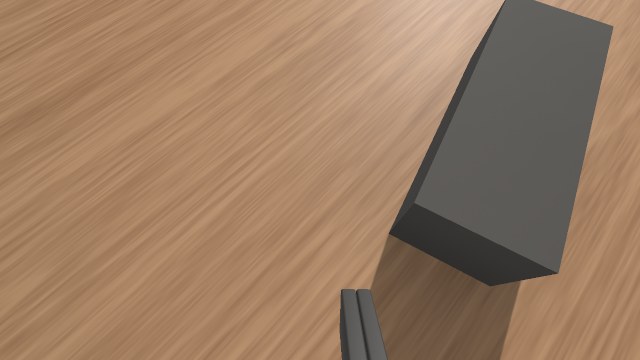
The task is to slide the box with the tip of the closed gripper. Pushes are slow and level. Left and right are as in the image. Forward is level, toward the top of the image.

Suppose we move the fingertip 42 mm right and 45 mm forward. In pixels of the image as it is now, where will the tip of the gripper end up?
(474, 163)

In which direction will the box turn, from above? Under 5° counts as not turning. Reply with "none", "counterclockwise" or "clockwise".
none

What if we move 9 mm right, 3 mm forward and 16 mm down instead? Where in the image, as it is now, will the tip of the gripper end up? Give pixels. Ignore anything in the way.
(377, 299)

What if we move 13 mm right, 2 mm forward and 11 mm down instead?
(392, 303)
